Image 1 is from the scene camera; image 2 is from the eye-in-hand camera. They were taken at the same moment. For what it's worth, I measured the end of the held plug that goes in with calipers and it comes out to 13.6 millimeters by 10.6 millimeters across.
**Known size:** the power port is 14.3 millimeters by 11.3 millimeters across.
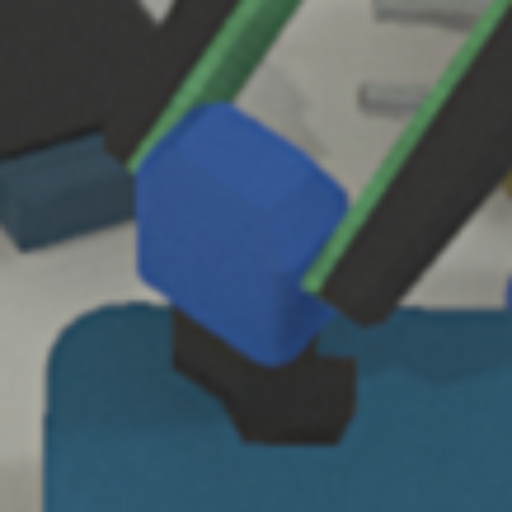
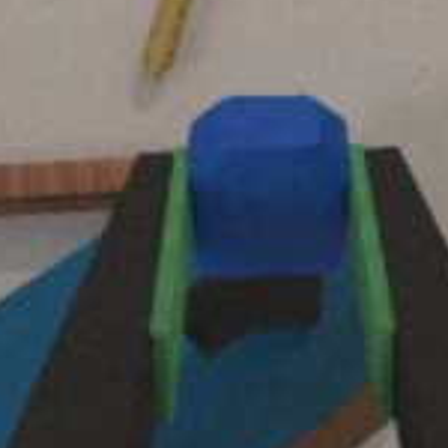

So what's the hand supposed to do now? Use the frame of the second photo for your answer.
Roll the held plug 38 degrees anticlockwise, as seen from its tail end. Move the held plug 7.1 mm to the left. Then slide it straight in.
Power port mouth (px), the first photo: (290, 400)
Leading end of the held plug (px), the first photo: (236, 360)
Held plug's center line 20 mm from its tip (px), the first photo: (240, 259)
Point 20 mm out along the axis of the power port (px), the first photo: (296, 300)
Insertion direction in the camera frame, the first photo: [0.03, 0.58, 0.81]
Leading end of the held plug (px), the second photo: (271, 296)
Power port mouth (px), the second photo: (223, 304)
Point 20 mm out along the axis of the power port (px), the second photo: (217, 224)
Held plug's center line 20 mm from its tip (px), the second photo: (270, 214)
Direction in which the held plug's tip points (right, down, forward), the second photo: [0.02, 0.74, 0.67]
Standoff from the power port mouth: 1.3 mm
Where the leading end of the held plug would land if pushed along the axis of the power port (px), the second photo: (272, 301)
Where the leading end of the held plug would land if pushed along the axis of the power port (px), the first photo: (235, 366)

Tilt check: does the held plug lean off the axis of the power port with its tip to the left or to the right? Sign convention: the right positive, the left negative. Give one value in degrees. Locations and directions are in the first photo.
0
